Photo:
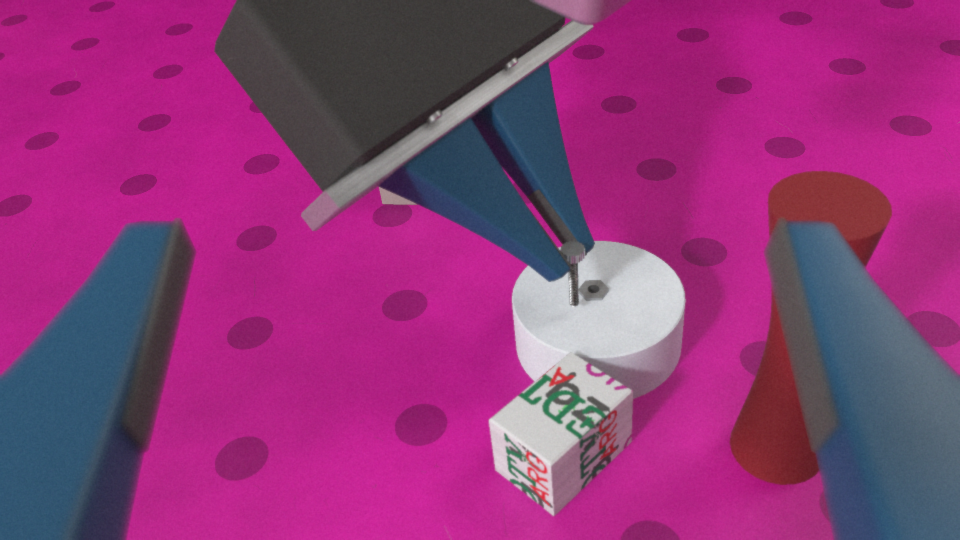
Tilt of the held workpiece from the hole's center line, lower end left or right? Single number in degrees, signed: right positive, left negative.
0

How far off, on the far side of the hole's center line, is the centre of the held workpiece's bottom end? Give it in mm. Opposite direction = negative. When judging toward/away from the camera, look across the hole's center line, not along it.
-9.5

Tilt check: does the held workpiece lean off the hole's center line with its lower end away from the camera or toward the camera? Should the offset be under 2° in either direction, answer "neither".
neither

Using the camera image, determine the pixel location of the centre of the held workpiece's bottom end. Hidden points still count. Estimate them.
[574, 303]

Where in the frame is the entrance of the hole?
[593, 289]

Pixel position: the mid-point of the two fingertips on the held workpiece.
[573, 264]

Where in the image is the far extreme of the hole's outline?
[593, 284]

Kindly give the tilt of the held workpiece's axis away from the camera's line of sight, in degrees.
47°

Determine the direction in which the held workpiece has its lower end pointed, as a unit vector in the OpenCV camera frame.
[0.09, 0.75, 0.65]

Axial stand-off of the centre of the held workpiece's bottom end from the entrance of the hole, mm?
2.6 mm

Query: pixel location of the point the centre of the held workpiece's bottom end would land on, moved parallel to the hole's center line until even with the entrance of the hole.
[574, 309]
